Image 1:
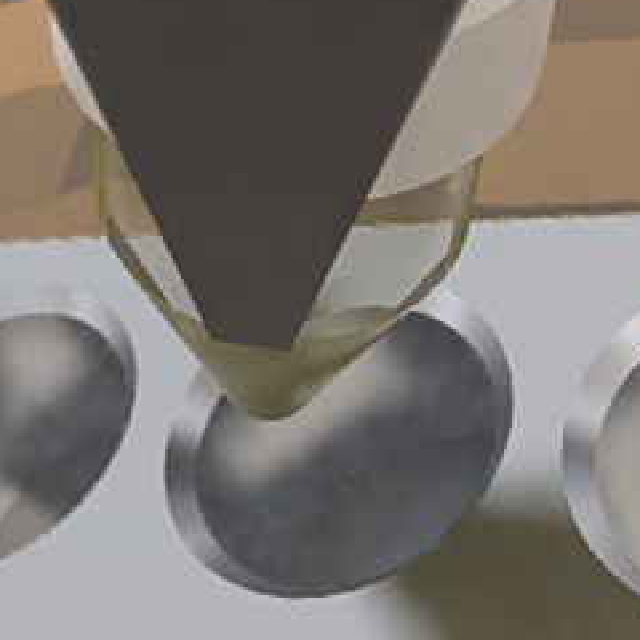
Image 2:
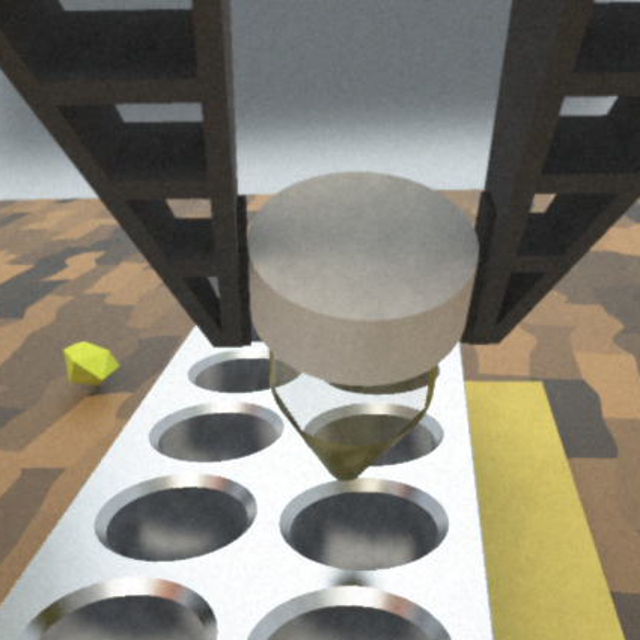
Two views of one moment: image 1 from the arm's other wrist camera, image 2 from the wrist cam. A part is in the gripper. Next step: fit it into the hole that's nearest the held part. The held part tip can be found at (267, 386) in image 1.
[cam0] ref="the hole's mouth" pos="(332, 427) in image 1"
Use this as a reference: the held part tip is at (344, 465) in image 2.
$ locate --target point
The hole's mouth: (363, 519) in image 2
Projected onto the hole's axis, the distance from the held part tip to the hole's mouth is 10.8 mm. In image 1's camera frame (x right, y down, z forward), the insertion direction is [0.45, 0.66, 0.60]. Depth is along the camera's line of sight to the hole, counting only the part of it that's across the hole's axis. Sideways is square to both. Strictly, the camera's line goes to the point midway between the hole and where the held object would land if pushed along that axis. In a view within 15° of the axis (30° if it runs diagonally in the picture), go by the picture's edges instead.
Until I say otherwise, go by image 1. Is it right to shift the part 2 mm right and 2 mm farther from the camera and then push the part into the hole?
Not yet. Tilt the part's top 23° left and 13° farther from the camera, pivoting on its tip. Then make that move, and push it straight in.
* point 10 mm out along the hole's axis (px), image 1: (285, 359)
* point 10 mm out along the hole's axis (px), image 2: (361, 471)
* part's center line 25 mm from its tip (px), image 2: (351, 374)
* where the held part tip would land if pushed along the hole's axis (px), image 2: (347, 518)
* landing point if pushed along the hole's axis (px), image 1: (320, 458)
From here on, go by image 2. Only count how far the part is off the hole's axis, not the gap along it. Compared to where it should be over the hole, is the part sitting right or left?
left
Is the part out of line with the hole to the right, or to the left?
left
